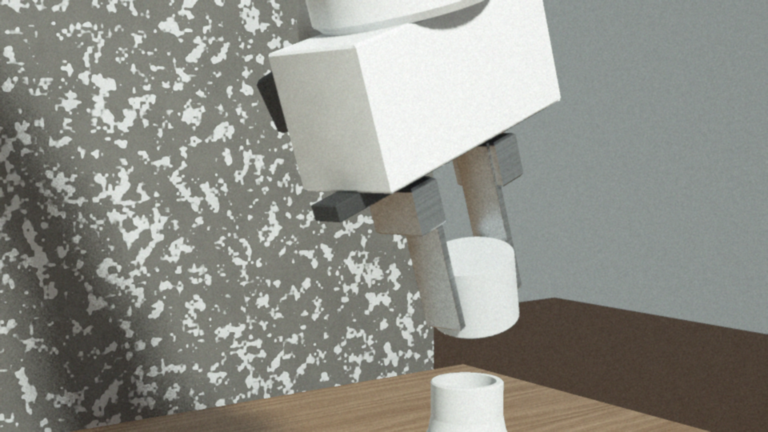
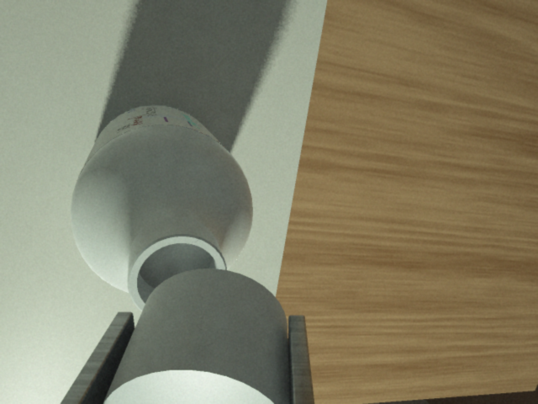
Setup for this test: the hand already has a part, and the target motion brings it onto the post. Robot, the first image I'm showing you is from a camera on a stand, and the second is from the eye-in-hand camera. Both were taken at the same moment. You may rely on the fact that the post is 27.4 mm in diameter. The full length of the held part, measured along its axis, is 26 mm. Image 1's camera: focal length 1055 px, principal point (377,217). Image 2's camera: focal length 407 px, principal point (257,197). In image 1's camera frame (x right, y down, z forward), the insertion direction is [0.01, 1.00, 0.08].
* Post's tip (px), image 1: (466,380)
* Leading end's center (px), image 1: (475,316)
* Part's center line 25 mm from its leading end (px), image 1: (469,257)
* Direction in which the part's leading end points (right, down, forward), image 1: [0.12, 0.91, 0.39]
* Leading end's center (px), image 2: (215,326)
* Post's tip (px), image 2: (179,280)
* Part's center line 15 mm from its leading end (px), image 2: (204,383)
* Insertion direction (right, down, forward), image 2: [-0.27, -0.31, 0.91]
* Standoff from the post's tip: 23.4 mm
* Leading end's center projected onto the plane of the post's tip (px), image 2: (200,275)
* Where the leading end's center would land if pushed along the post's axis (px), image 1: (475,377)
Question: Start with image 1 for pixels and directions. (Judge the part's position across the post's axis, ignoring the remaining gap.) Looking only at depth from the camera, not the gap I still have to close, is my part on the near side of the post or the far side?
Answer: It's on the far side.
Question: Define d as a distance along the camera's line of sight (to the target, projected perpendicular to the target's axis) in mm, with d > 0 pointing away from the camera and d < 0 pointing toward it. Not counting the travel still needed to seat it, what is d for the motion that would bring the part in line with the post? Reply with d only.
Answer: -4.9
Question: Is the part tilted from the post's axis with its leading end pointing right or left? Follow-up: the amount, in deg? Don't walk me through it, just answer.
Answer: Right, 5°
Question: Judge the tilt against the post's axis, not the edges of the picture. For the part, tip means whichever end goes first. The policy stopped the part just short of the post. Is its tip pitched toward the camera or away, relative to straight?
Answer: Its tip is pitched away from the camera.
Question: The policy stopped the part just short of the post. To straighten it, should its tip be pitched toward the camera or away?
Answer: Its tip should be pitched toward the camera.
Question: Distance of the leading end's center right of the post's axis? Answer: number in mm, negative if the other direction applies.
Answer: +3.3
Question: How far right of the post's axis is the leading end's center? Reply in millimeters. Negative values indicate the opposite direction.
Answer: +3.3
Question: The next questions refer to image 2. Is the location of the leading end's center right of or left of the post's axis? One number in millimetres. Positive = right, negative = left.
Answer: +5.9
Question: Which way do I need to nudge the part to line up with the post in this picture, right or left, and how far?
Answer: Left, 5.9 mm
